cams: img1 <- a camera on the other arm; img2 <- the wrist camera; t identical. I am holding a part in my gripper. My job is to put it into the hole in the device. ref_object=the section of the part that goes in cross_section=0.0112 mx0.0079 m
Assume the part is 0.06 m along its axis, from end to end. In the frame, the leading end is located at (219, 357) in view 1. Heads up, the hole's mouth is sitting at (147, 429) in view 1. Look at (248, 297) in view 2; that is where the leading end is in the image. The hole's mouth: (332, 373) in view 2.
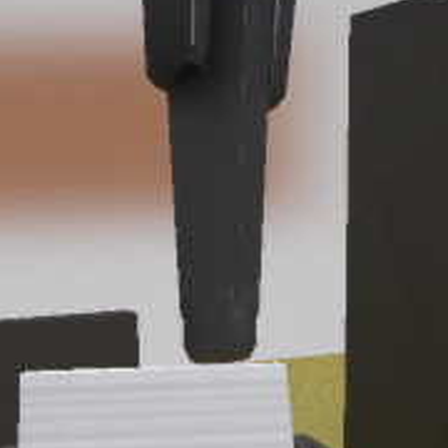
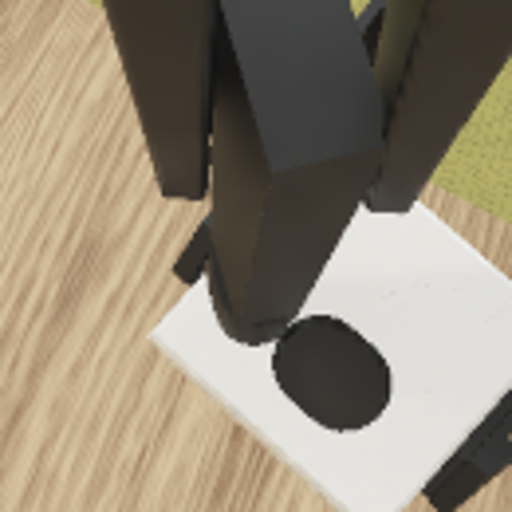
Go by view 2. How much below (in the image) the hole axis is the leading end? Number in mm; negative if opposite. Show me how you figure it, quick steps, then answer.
Leading end at (248, 297), hole at (332, 373)
Gap along the axis ≈ 11.3 mm
Pushed straight in, it lands at (250, 311)
Its miss has a component of 62.4 px toward the top of the picture
Scale that way ≈ 9.34 px/mm
Offset = 62.4 / 9.34 = 6.7 mm
Answer: -6.7
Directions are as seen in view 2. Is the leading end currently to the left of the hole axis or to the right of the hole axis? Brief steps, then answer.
Leading end at (248, 297), hole at (332, 373)
Gap along the axis ≈ 11.3 mm
Pushed straight in, it lands at (250, 311)
Its miss has a component of 81.6 px left
Scale that way ≈ 9.38 px/mm
Offset = 81.6 / 9.38 = 8.7 mm
Answer: left
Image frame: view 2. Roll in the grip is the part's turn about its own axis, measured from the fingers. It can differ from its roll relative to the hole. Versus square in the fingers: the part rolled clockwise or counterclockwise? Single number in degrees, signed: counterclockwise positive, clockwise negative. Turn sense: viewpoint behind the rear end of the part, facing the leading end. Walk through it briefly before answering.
Across its leading end, its midline runs from (216, 305) to (279, 290)
Square in the fingers, that would run from (215, 295) to (280, 300)
So it's rolled about 19° counterclockwise
Answer: 19
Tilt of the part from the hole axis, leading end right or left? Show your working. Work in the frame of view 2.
Leading end at (248, 297)
50 mm back along its center line: (291, 113)
If it were straight, that would be at (236, 214)
The difference has a component of 56.1 px right
At about 13.07 px/mm, that's 56.1 / 13.07 = 4.3 mm
Its rear end leans asin(4.3 / 50) = 5° that way, so its leading end points left
Answer: left
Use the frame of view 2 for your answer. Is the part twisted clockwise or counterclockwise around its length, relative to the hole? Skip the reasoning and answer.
clockwise
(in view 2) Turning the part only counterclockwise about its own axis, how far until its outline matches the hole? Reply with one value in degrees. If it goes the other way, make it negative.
33
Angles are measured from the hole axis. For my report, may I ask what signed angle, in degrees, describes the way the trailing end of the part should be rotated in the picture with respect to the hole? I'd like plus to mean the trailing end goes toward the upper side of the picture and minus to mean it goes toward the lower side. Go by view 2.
-9°
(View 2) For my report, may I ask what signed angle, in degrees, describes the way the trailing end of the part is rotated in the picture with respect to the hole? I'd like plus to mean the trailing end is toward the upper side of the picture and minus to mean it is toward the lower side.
+9°
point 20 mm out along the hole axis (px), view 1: (143, 304)
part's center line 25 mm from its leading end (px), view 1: (218, 199)
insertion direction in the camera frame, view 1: [0.04, 0.92, -0.39]
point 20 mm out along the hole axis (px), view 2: (337, 354)
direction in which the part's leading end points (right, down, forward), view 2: [-0.04, 0.33, 0.94]
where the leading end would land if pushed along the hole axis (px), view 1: (224, 428)
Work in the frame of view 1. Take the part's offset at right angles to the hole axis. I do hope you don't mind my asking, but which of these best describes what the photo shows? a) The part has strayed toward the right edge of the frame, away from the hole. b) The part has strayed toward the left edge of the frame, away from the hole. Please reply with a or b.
a
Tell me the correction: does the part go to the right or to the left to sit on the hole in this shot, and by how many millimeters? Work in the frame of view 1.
To the left, 10.9 millimeters
